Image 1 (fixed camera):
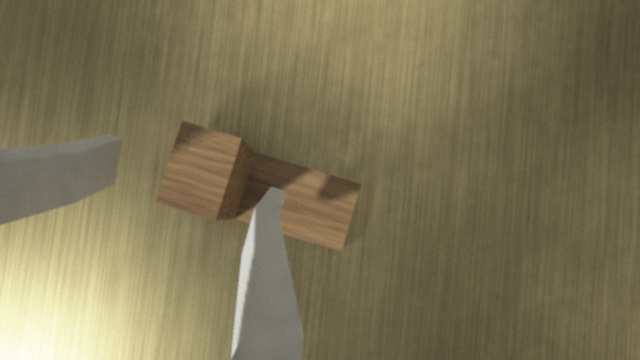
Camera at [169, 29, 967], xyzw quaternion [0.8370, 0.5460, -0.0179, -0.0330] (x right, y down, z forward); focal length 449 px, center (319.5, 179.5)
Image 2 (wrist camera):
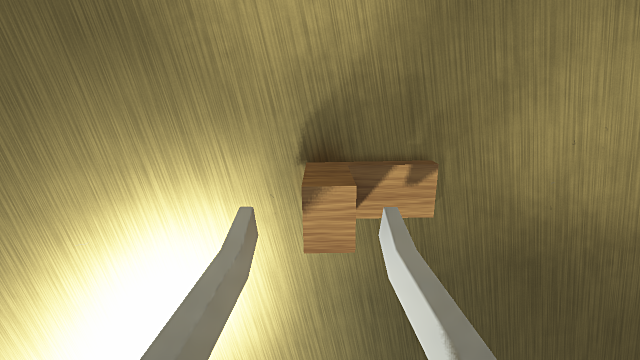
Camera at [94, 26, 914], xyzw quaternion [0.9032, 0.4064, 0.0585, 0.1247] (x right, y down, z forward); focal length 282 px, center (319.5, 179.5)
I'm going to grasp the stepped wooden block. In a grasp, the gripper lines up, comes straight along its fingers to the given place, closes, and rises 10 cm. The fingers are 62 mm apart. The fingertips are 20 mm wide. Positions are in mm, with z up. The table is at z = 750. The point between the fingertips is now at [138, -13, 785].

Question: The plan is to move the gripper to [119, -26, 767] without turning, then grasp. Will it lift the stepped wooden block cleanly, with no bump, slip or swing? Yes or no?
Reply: No

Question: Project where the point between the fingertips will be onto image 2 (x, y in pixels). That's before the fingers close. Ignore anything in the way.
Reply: [278, 199]

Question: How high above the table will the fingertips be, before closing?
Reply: 17 mm

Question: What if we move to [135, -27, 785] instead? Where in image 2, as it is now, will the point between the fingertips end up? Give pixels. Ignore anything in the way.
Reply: [294, 234]

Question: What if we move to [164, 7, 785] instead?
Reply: [382, 233]
